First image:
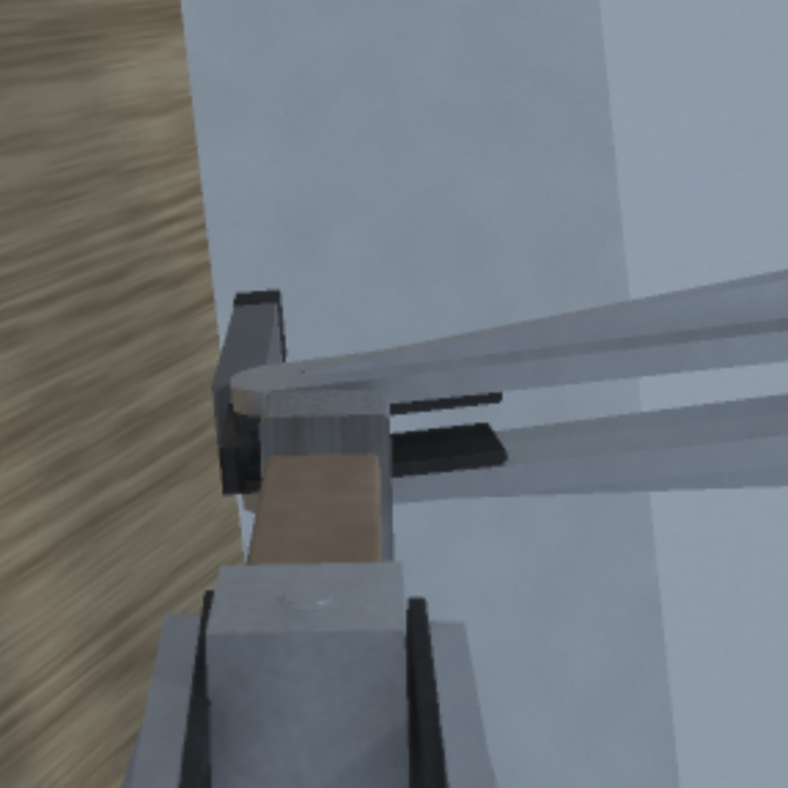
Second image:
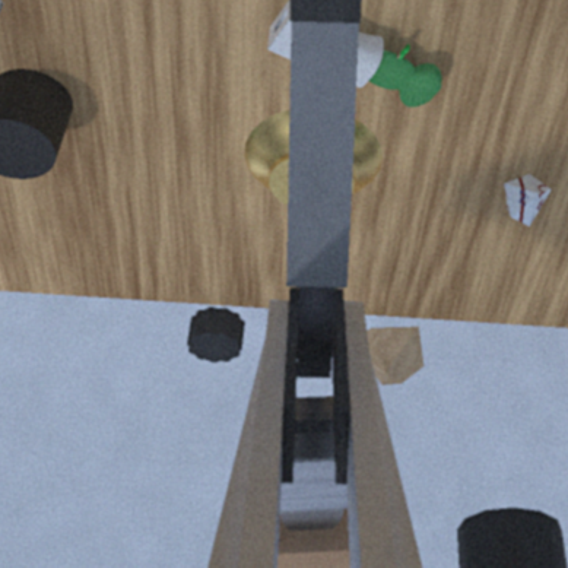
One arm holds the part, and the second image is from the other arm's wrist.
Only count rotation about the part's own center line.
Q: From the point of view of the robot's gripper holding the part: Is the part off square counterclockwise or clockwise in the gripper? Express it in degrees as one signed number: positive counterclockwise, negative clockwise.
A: +4
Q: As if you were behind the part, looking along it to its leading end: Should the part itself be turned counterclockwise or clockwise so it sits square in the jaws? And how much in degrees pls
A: clockwise, 4 deg
